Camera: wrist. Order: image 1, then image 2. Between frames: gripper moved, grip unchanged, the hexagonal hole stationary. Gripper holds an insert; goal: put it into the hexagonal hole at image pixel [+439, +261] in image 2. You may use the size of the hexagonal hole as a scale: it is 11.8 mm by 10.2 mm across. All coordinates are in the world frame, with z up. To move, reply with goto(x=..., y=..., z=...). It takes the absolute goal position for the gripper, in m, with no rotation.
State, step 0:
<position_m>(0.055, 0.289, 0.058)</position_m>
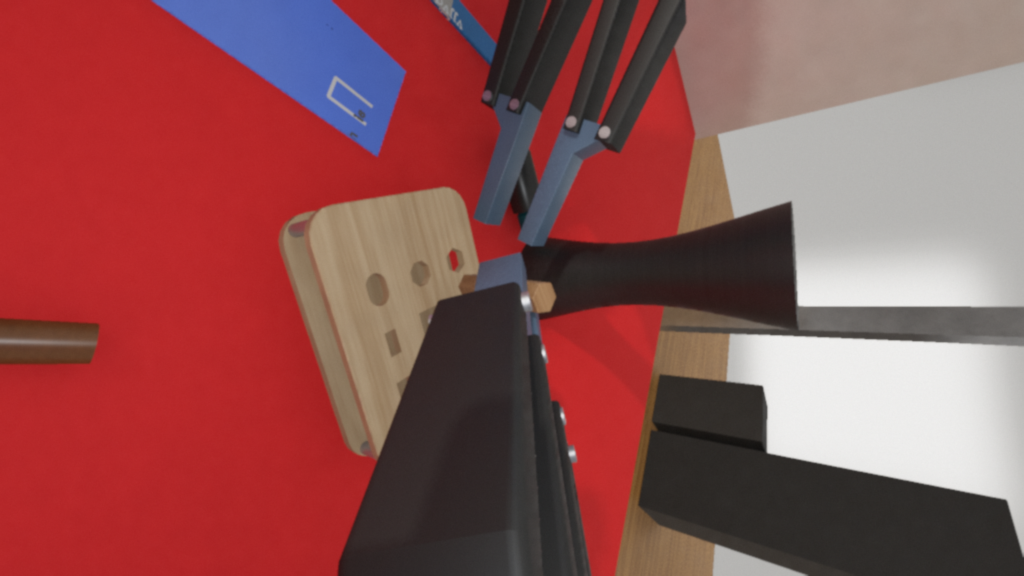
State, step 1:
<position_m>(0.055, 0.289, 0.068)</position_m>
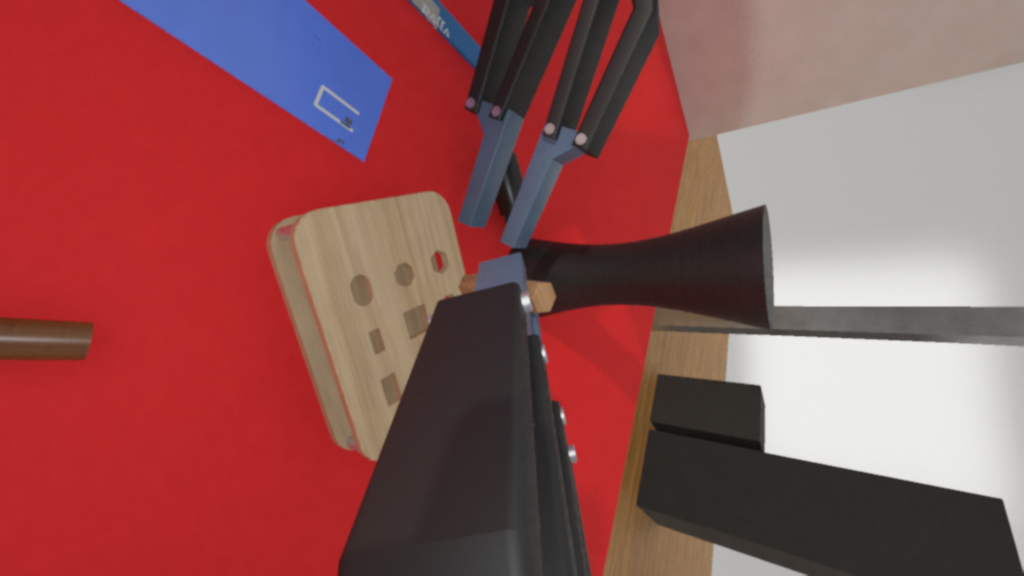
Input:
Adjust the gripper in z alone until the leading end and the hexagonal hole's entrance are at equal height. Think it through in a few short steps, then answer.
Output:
Now at (0.055, 0.289, 0.068)
Move by (0.000, 0.000, -0.021)
x: 0.055 + 0.000 = 0.055
y: 0.289 + 0.000 = 0.289
z: 0.068 - 0.021 = 0.047
=> goto(x=0.055, y=0.289, z=0.047)
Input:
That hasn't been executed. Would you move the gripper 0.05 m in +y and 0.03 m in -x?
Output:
goto(x=0.025, y=0.339, z=0.068)
